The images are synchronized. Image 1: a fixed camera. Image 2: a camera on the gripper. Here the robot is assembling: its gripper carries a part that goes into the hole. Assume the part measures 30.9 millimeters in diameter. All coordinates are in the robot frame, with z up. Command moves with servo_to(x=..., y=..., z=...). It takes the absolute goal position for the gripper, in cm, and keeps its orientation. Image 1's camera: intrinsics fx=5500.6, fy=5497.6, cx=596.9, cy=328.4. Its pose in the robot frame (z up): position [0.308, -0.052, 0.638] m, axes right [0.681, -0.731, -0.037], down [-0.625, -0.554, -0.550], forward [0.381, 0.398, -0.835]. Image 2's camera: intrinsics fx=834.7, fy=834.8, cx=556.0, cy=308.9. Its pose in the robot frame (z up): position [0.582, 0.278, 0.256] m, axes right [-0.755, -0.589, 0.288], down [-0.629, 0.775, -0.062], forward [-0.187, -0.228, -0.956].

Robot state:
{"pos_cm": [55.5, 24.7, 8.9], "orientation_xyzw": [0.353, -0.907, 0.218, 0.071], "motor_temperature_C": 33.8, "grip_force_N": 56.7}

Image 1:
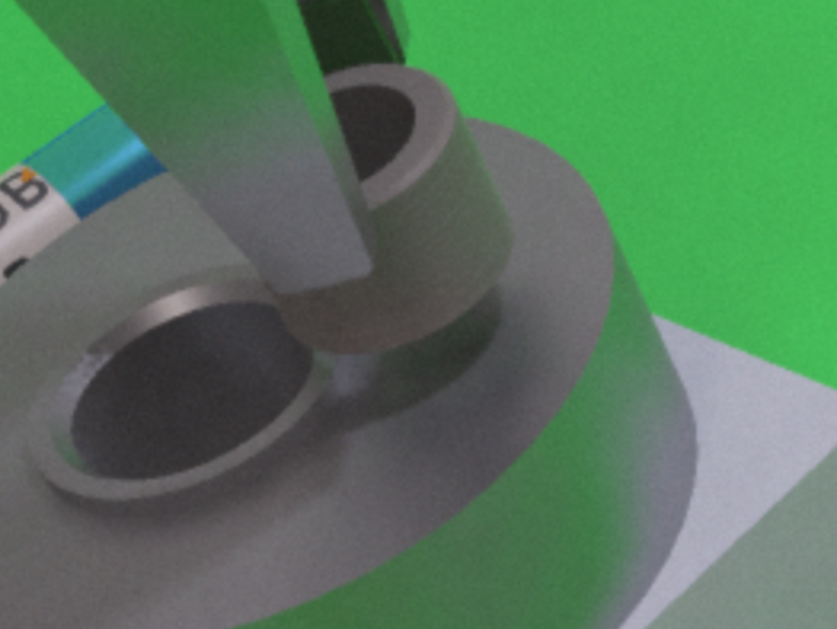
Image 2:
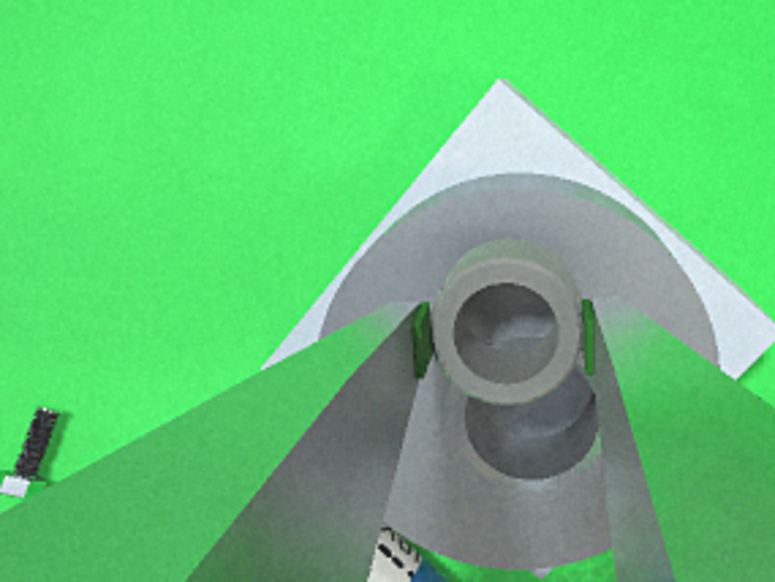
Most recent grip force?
56.7 N
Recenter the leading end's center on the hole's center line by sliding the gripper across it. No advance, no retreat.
servo_to(x=53.2, y=26.5, z=8.1)
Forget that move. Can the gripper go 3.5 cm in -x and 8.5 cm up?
servo_to(x=52.0, y=24.7, z=17.4)
